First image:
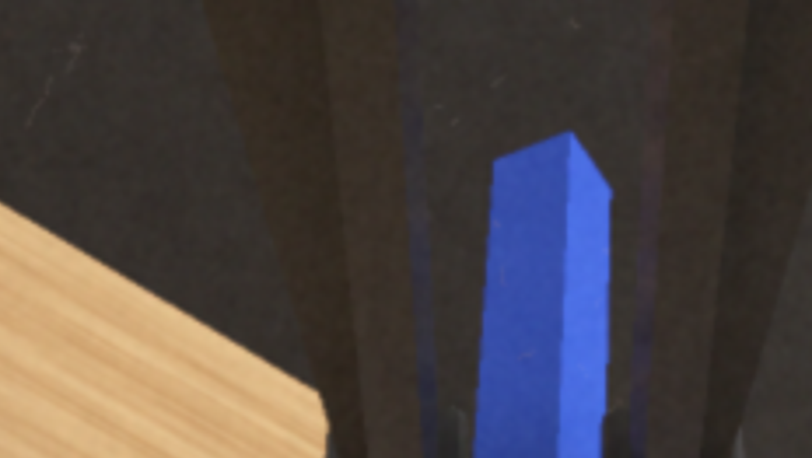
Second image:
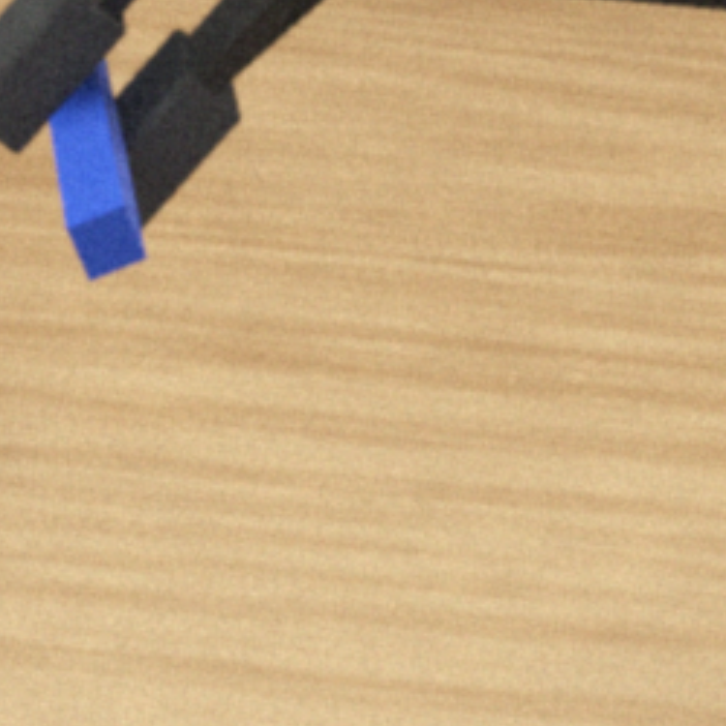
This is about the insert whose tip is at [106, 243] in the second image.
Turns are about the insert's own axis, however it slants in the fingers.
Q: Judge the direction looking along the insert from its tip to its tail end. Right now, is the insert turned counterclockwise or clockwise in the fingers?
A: Clockwise
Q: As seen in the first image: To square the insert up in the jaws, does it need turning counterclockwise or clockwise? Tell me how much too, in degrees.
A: 28° clockwise
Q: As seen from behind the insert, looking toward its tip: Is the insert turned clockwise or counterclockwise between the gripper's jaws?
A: Counterclockwise
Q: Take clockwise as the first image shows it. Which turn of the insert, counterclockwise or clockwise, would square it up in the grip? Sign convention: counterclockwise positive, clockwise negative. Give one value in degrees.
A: -28
